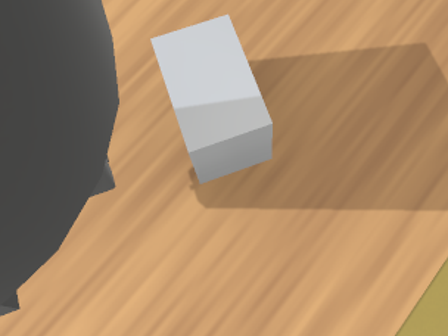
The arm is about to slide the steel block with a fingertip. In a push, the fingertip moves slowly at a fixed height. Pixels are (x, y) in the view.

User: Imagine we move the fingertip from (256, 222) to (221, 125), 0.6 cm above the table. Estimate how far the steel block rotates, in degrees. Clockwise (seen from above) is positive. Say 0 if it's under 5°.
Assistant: 0
